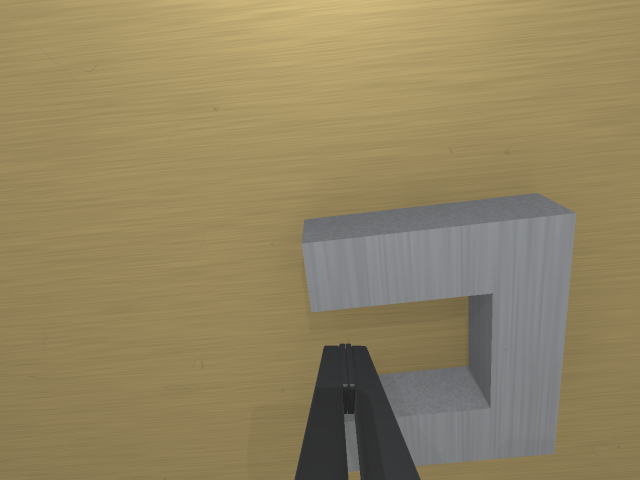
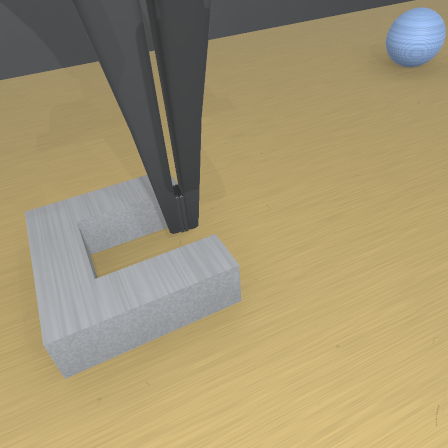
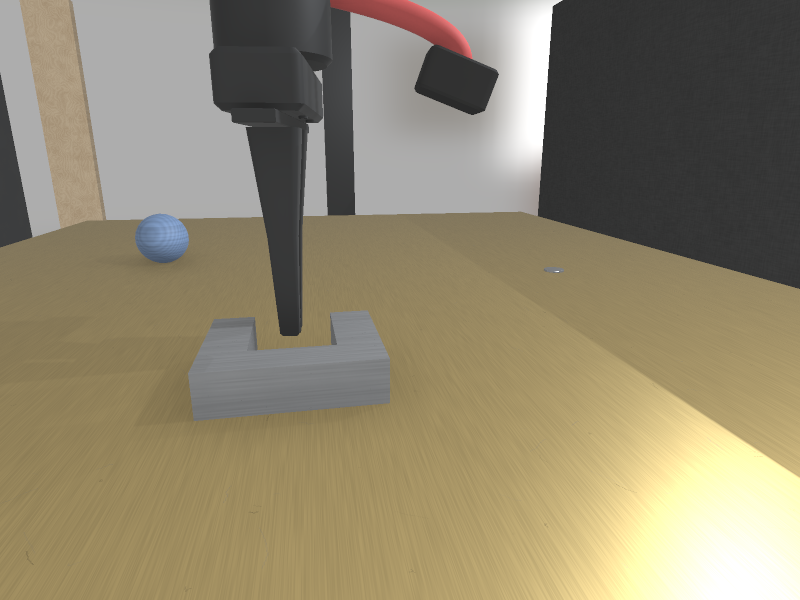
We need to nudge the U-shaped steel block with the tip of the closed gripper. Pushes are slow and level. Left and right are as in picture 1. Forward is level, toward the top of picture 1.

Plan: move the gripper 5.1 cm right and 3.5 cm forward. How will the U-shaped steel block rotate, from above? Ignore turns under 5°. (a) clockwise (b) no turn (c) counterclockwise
a

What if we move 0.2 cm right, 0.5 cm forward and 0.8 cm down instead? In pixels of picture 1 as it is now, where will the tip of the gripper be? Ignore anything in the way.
(348, 333)
